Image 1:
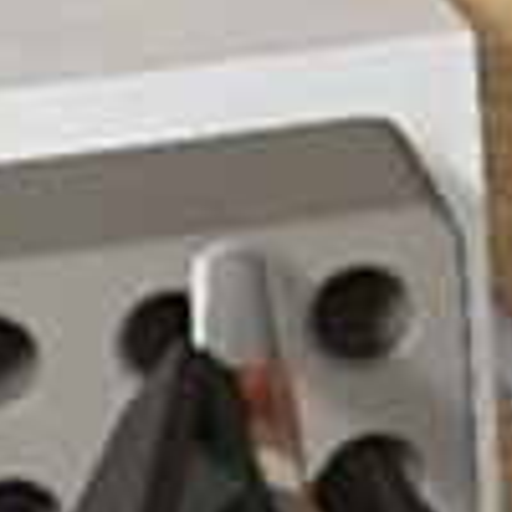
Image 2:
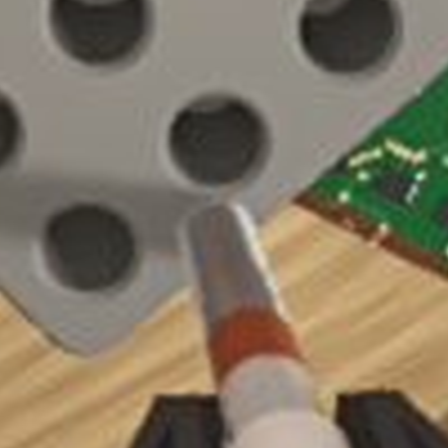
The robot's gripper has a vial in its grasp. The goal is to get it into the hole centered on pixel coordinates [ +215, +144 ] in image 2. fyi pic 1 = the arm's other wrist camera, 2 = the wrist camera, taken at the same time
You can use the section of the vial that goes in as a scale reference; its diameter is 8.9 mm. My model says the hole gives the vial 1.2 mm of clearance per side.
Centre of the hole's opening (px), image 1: (175,343)
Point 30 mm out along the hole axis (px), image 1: (193,478)
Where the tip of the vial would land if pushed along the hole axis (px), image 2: (212,225)
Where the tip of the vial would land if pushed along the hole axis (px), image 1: (233,270)
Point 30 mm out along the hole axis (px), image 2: (234,244)
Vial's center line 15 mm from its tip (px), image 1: (239,332)
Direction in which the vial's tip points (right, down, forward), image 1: [0.04, -0.21, 0.98]
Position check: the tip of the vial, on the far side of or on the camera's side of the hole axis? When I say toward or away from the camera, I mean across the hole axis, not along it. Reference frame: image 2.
Far side
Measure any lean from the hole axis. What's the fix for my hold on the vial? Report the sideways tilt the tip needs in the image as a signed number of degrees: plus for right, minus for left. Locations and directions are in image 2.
3°
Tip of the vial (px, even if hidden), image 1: (234,275)
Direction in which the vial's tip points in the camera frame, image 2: [-0.06, -0.23, 0.97]
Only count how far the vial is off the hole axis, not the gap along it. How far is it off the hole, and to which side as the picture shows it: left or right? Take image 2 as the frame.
2 mm to the left
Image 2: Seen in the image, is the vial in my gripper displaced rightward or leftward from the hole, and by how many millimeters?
Leftward, 2 mm
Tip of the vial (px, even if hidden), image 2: (213,229)
